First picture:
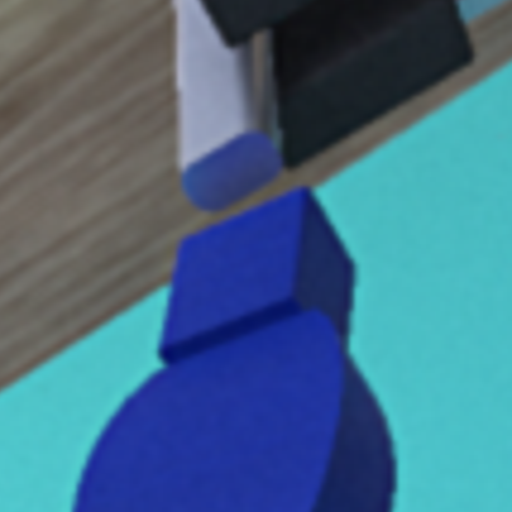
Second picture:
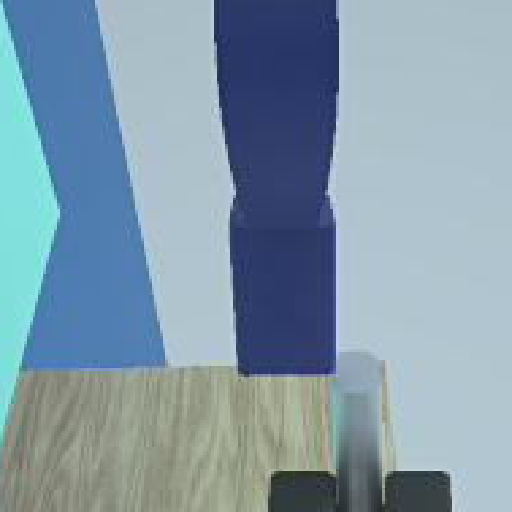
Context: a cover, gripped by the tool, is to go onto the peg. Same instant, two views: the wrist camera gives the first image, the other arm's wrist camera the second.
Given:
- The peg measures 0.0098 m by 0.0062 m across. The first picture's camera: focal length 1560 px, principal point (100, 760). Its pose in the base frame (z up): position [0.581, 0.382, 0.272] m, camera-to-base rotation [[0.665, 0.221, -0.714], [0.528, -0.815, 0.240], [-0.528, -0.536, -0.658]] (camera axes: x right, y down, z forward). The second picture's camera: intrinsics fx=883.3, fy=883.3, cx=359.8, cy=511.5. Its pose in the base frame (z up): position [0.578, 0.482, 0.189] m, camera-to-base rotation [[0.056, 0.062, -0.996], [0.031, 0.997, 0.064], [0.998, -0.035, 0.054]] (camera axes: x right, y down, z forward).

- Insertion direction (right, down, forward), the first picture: [0.01, -0.80, 0.59]
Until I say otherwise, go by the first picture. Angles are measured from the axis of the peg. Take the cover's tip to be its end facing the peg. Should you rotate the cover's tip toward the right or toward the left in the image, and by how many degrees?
Toward the left, 8.4°
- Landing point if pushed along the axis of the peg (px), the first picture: (266, 236)
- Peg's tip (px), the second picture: (354, 371)
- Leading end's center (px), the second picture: (286, 351)
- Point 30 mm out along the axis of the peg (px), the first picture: (243, 374)
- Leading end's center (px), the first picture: (268, 254)
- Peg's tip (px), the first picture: (231, 172)
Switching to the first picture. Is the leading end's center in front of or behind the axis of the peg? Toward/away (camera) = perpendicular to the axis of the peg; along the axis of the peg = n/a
Behind
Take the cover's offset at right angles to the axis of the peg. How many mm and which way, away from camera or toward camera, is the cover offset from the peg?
7.7 mm away from the camera.
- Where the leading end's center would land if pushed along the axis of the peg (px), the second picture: (288, 373)
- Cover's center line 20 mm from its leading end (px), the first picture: (247, 389)
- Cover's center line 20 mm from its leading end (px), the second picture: (281, 179)
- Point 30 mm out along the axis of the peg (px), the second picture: (346, 116)
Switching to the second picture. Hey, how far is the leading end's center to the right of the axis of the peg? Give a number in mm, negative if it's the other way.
-8.2
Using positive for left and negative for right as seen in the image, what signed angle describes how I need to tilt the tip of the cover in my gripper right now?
-2.9°
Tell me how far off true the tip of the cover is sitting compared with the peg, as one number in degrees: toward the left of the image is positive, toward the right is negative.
2.9°
